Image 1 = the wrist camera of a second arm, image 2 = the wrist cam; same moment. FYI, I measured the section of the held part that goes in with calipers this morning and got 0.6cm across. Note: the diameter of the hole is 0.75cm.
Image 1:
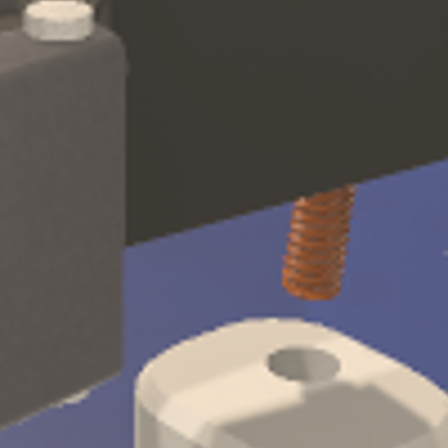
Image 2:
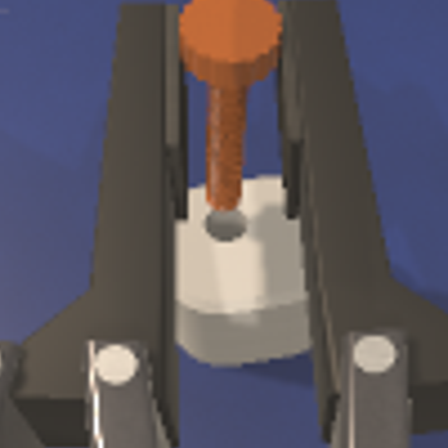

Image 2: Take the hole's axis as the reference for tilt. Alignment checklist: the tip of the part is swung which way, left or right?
left

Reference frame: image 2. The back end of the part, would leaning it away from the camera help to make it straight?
No
